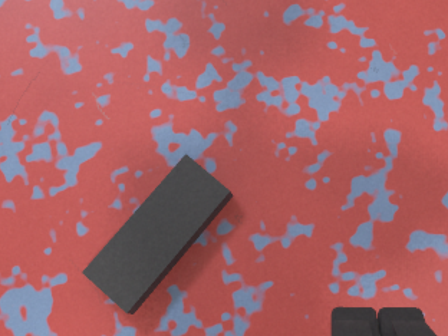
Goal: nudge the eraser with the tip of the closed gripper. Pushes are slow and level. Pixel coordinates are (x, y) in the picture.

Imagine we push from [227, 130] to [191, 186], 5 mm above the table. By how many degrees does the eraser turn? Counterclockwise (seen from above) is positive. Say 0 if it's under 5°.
0
